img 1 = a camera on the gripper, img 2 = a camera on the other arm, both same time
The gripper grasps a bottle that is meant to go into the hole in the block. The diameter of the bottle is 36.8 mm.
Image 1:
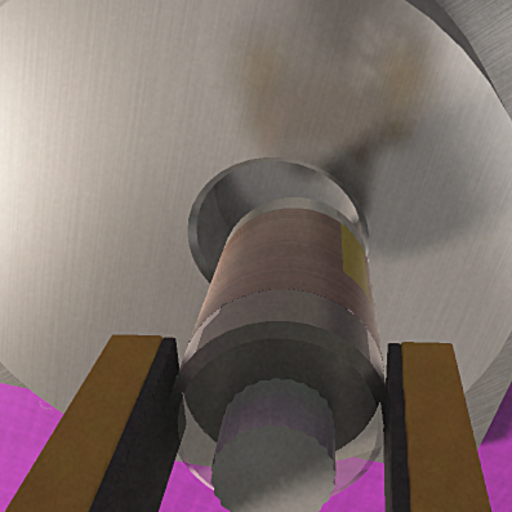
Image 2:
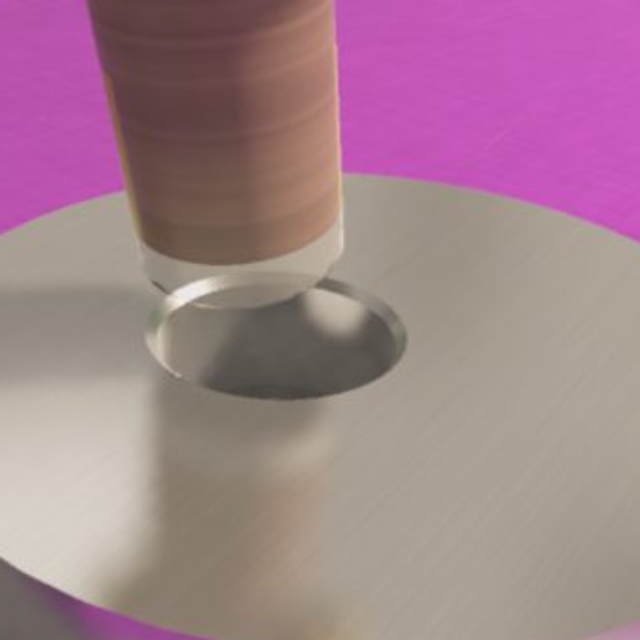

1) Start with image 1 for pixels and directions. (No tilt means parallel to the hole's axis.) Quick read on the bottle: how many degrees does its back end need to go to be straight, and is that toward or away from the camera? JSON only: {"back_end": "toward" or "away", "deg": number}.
{"back_end": "away", "deg": 9}

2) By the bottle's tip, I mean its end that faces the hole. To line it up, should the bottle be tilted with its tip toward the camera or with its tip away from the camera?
Tilt it 9° with its tip toward the camera.

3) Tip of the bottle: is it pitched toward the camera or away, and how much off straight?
Away, 9°

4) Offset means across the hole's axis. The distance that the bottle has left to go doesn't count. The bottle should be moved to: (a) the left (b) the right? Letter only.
a

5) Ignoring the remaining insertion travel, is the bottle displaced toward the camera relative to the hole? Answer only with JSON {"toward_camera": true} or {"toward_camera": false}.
{"toward_camera": true}
